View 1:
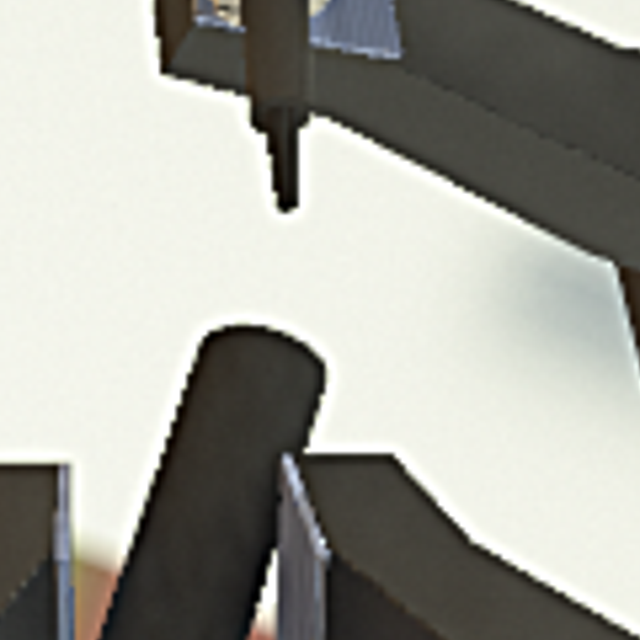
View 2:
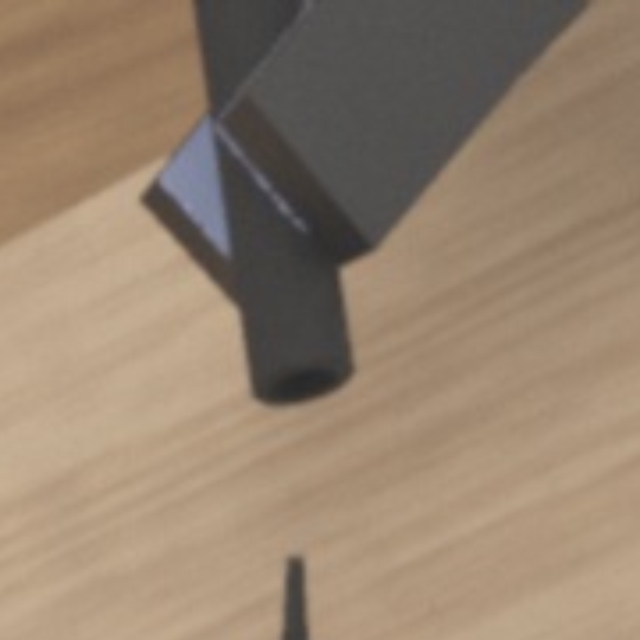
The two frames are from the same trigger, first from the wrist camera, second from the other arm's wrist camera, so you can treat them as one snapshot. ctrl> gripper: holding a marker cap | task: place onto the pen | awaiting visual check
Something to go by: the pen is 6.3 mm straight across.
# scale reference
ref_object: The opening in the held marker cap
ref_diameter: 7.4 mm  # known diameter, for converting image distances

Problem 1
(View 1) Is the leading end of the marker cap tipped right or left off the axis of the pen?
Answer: right
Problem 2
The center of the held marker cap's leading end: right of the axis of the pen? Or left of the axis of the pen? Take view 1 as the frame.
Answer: left
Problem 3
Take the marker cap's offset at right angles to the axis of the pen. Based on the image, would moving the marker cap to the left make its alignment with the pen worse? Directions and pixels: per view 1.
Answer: Yes
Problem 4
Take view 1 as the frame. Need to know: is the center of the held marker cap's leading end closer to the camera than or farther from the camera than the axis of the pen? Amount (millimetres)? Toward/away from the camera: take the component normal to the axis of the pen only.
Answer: closer, 2.5 mm
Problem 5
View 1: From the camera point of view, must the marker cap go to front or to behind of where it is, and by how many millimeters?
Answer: To behind, 2.5 mm
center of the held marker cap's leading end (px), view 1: (263, 360)
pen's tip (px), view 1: (286, 206)
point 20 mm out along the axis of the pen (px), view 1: (298, 402)
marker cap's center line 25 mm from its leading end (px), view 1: (176, 628)
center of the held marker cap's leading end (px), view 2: (303, 385)
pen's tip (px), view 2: (295, 555)
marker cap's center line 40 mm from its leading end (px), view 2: (246, 12)
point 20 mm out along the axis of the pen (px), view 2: (295, 352)
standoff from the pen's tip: 17.3 mm
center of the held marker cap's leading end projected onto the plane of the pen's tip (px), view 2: (302, 554)
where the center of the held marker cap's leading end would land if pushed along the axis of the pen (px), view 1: (254, 191)
